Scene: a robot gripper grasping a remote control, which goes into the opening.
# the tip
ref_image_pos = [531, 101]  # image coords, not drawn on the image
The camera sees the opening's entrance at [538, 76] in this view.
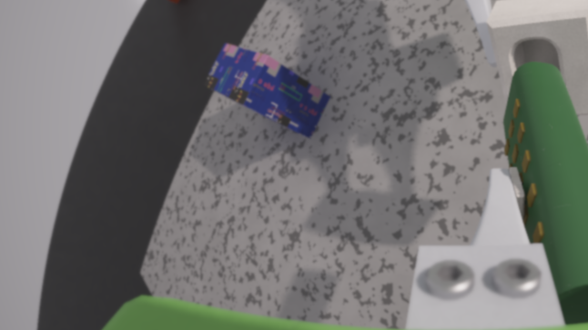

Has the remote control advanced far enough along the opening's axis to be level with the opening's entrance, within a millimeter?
no
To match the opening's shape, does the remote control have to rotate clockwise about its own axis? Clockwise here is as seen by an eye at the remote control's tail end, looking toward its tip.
no
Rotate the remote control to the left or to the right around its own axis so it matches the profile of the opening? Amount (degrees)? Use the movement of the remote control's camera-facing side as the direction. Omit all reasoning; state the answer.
left, 21°
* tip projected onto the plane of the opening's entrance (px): [537, 67]
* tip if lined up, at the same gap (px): [533, 111]
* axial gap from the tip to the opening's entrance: 26 mm
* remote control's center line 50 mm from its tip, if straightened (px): [512, 203]
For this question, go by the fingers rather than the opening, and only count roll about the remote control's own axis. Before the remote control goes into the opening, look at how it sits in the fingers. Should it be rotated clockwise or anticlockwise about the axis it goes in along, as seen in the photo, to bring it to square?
It should be rotated anticlockwise.
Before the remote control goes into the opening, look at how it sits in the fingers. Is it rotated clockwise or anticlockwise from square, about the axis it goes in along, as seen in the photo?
It's rotated clockwise from square.
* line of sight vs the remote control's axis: 36°
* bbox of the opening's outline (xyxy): [513, 40, 562, 109]
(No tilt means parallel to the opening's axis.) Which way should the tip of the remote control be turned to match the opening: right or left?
Right
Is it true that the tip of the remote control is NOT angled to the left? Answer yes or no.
no
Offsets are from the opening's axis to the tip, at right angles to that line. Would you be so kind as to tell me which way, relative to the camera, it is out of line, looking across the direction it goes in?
Toward the camera
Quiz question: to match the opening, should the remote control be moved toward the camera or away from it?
Away from it
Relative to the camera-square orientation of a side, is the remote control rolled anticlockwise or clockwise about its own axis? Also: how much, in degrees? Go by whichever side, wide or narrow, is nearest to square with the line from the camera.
clockwise, 24°
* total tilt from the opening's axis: 14°
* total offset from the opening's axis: 5 mm
